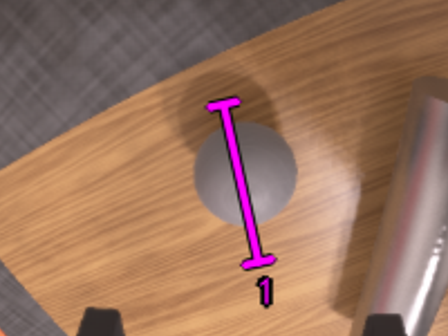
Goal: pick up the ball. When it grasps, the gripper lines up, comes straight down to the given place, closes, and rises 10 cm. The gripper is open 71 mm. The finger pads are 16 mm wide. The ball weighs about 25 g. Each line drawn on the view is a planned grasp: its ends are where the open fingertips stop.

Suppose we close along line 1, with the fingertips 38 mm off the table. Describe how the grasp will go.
It slips out of the fingers as they lift.
